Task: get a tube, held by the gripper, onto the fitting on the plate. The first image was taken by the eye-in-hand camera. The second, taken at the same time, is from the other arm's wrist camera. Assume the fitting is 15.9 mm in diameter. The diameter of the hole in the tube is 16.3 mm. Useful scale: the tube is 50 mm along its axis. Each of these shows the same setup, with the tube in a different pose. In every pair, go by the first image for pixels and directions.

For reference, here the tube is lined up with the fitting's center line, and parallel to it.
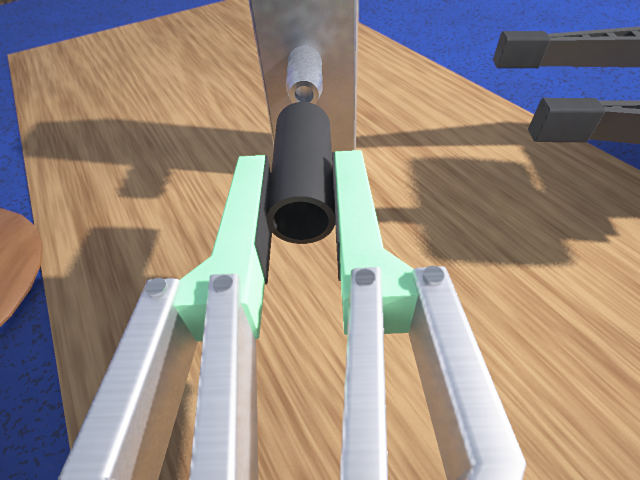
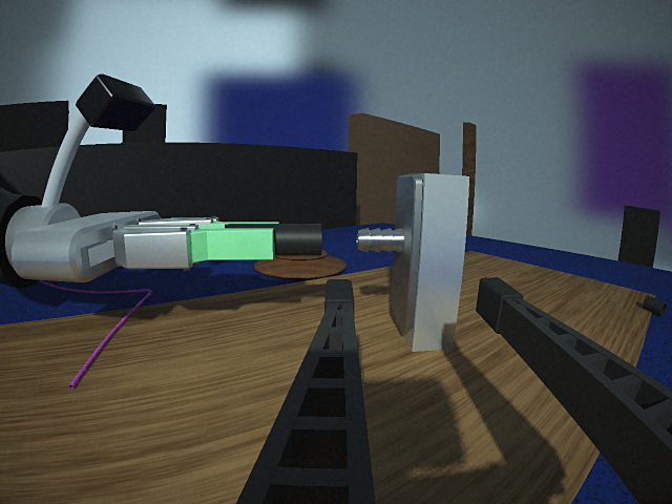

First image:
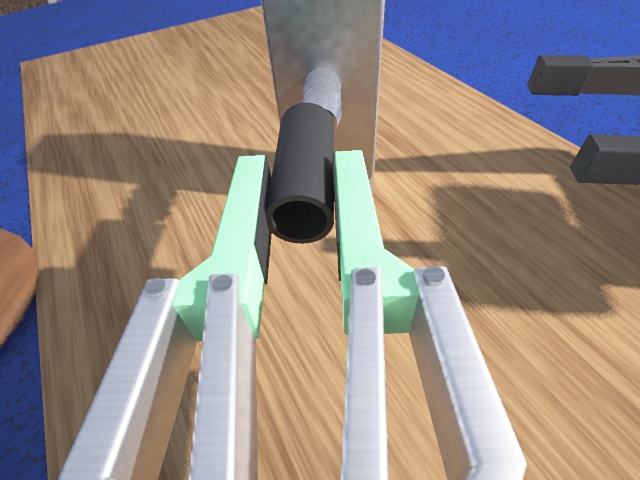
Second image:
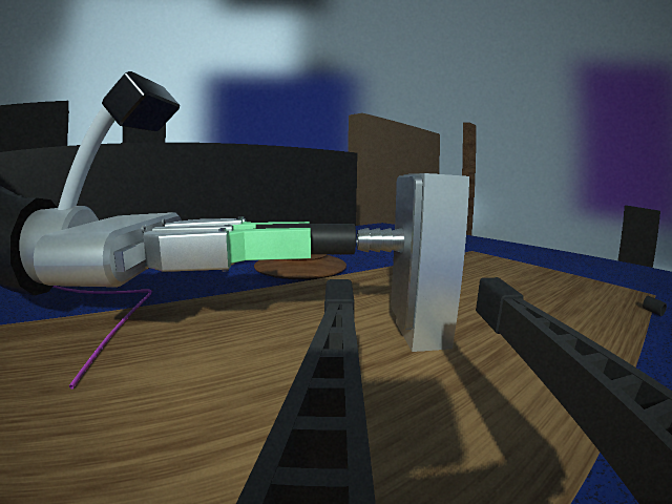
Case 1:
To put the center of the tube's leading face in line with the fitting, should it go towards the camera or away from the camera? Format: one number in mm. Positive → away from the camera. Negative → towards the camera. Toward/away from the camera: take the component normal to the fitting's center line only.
-1.0

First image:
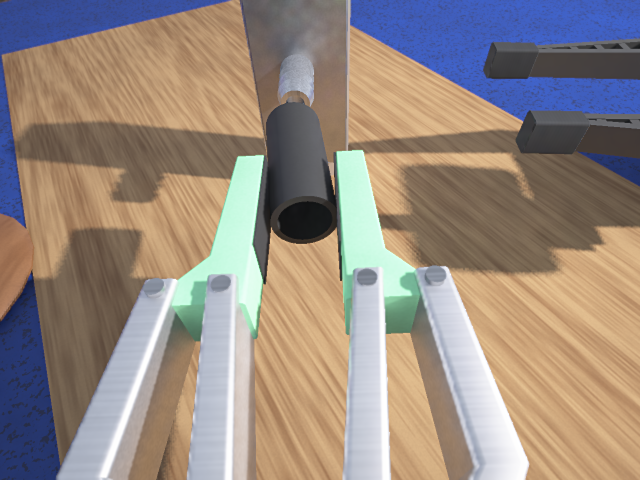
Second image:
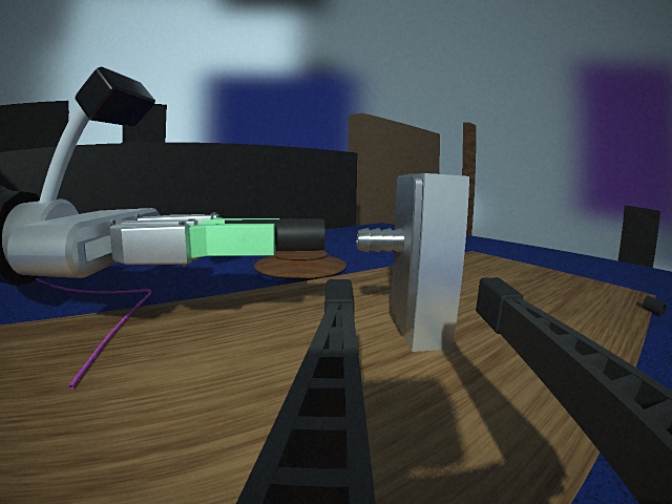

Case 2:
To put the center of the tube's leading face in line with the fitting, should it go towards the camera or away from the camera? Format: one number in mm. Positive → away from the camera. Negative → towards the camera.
+3.3
